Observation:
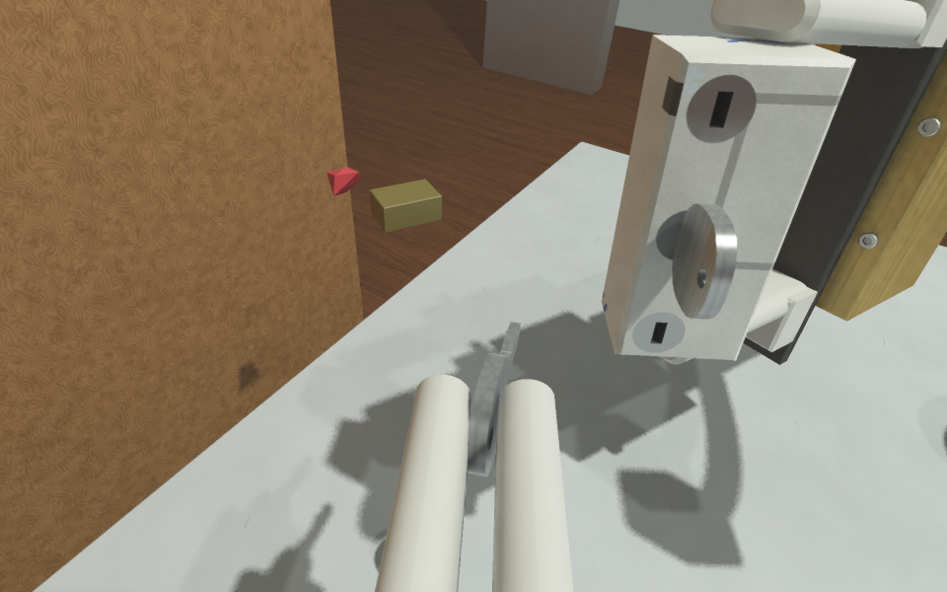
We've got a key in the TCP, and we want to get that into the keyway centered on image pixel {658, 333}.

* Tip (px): (515, 325)
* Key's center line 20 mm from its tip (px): (499, 378)
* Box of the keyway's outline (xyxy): [650, 321, 667, 343]
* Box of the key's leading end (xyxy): [510, 321, 520, 329]
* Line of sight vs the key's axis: 35°
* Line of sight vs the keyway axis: 41°
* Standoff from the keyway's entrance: 1.7 mm
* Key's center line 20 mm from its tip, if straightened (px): (516, 384)
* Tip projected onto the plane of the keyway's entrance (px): (515, 321)

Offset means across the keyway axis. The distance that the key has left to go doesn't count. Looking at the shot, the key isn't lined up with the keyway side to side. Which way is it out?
Left

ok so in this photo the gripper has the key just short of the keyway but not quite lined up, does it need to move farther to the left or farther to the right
farther to the right

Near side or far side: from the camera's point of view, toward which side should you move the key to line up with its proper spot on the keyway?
Far side

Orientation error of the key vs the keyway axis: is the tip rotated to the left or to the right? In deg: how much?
9° right

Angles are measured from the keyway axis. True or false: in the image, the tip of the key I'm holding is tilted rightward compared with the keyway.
True

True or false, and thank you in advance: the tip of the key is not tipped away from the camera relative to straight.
False

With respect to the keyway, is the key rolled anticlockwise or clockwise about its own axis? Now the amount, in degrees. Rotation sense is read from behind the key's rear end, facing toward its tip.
0°

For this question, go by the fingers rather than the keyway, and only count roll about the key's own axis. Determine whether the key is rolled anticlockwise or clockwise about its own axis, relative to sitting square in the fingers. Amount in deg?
0°
